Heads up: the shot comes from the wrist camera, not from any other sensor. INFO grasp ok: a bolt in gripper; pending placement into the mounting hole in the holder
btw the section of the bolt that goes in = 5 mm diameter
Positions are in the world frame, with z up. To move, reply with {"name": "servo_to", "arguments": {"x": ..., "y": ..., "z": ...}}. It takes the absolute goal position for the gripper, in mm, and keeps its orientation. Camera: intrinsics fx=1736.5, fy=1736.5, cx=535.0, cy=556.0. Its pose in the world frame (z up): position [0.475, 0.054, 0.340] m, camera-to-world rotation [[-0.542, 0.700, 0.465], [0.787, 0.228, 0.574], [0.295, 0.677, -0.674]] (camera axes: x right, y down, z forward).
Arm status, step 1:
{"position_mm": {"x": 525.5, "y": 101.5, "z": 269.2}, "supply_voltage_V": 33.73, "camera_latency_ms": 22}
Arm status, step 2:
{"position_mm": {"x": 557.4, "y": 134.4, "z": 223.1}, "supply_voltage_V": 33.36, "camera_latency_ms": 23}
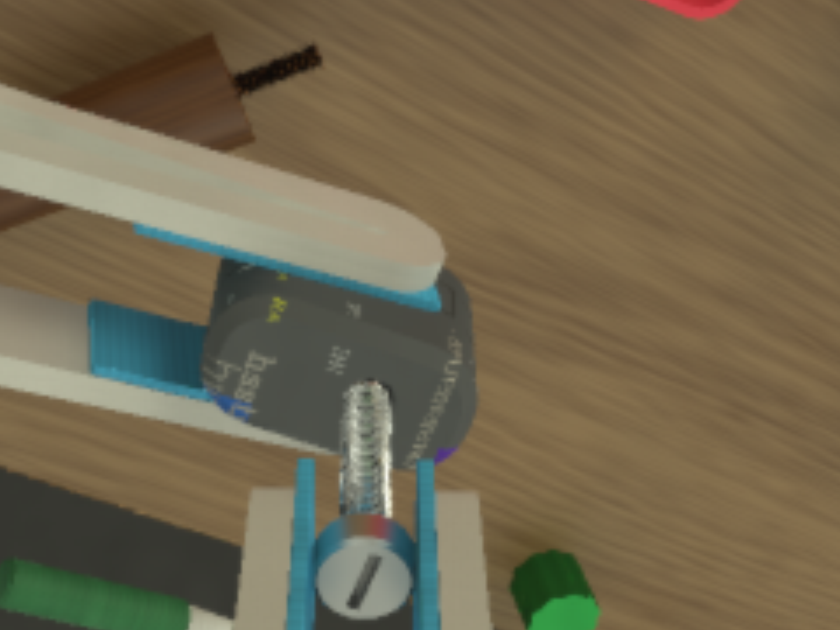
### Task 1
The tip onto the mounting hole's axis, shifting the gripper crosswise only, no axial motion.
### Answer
{"name": "servo_to", "arguments": {"x": 571.3, "y": 142.0, "z": 225.4}}
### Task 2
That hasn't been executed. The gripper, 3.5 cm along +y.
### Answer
{"name": "servo_to", "arguments": {"x": 557.4, "y": 169.4, "z": 223.1}}
